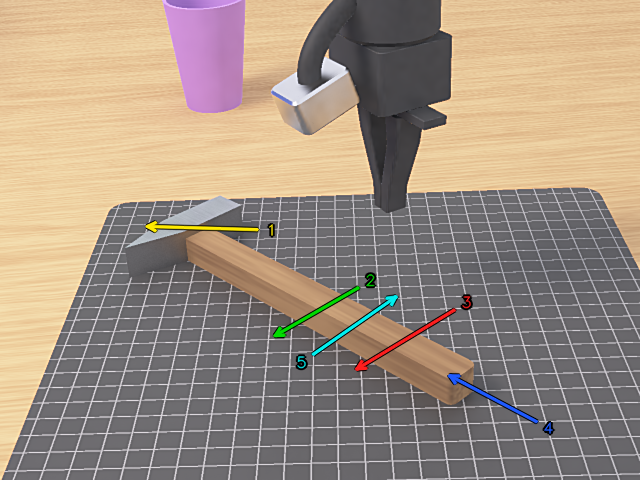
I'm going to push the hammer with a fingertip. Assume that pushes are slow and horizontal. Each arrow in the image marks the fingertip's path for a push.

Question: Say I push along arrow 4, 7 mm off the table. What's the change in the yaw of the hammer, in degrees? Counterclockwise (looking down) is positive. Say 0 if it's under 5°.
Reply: 0

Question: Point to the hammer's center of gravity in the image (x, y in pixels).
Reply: [207, 242]
